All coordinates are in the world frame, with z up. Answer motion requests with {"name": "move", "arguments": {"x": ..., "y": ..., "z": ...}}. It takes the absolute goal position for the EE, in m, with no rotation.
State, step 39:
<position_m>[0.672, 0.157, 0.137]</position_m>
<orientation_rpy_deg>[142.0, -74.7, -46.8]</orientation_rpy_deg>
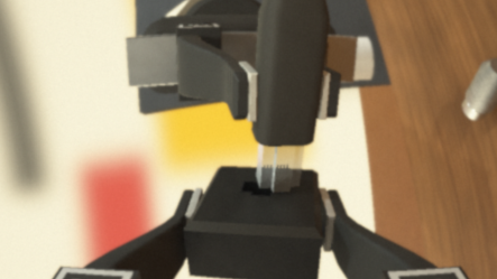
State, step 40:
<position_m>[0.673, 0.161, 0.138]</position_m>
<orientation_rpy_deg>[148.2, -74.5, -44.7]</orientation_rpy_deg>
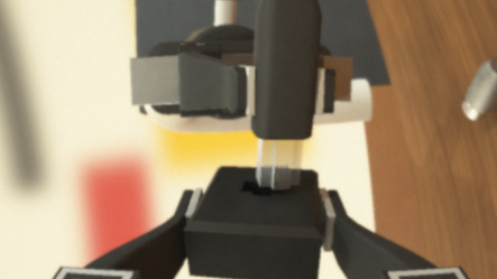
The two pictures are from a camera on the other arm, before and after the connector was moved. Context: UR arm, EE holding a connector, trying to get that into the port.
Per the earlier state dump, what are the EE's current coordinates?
[0.673, 0.161, 0.138]
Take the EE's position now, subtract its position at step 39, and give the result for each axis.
[0.001, 0.004, 0.001]
